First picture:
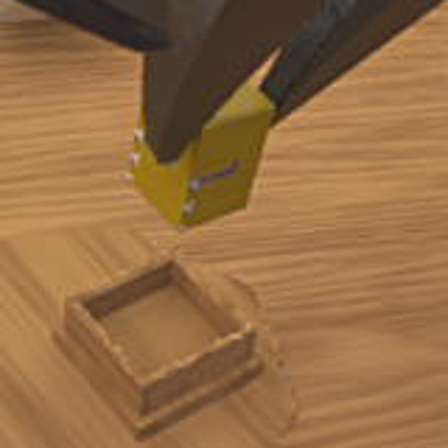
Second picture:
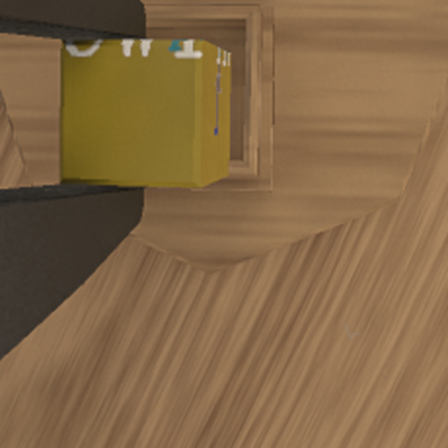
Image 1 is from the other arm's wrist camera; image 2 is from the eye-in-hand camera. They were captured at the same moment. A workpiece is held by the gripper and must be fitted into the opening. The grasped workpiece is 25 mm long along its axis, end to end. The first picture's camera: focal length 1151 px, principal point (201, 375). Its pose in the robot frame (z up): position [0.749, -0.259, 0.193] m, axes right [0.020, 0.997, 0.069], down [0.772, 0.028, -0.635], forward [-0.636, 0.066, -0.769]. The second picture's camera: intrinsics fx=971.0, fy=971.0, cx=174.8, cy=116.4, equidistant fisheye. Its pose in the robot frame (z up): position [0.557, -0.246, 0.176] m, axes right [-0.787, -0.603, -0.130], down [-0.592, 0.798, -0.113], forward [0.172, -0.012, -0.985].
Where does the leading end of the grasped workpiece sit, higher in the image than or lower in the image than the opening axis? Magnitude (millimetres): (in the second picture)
Lower, 7 mm
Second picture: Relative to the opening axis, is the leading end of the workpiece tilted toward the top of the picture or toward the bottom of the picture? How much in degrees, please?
Up, 6°
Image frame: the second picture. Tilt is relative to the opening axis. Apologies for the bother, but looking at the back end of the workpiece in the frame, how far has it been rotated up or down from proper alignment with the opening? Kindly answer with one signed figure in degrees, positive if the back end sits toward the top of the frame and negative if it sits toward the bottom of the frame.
-6°
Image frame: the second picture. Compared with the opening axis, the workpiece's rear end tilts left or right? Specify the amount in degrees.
Left, 3°
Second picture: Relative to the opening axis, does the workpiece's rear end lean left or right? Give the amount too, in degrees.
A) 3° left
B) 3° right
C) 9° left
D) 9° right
A
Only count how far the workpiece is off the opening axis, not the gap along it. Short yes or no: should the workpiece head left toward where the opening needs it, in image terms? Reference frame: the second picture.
Yes
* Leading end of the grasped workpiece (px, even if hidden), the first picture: (186, 196)
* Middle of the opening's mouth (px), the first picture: (160, 312)
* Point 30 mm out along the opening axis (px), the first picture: (166, 203)
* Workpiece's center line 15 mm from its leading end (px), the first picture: (200, 134)
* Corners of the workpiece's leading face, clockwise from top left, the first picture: (131, 183), (194, 162), (240, 209), (177, 232)
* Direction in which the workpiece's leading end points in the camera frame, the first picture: [-0.19, 0.64, 0.74]
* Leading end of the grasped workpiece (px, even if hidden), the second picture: (171, 113)
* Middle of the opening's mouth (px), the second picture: (172, 87)
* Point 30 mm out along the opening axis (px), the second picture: (143, 55)
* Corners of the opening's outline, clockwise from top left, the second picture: (105, 16), (246, 17), (242, 160), (99, 157)
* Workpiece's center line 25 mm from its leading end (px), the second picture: (129, 112)
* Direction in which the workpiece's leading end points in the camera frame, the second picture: [0.19, 0.00, 0.98]
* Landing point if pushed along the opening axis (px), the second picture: (192, 131)
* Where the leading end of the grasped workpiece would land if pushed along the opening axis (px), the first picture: (178, 288)
